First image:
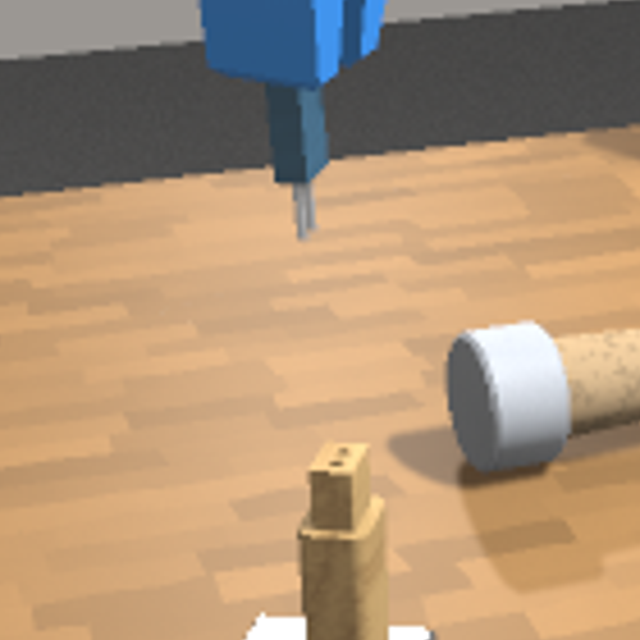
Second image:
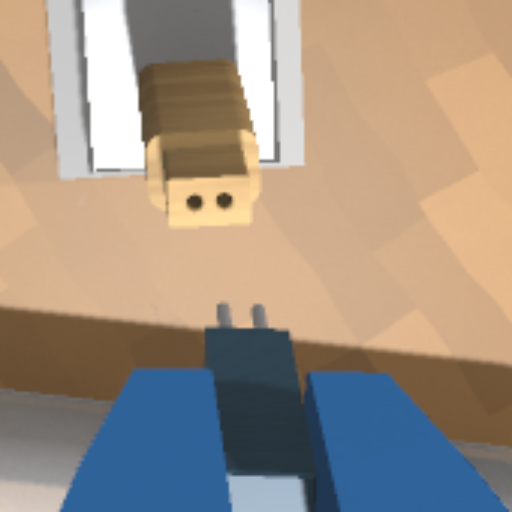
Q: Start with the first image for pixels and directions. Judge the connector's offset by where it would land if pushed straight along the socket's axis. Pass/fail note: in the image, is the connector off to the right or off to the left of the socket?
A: Off to the left
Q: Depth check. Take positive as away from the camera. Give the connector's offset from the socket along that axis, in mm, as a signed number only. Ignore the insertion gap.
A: +1.5
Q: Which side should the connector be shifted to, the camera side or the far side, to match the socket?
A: The camera side, 1.5 mm.
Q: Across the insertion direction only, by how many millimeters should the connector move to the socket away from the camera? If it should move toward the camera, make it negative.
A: -1.5 mm
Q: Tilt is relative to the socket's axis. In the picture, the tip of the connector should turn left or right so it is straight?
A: left
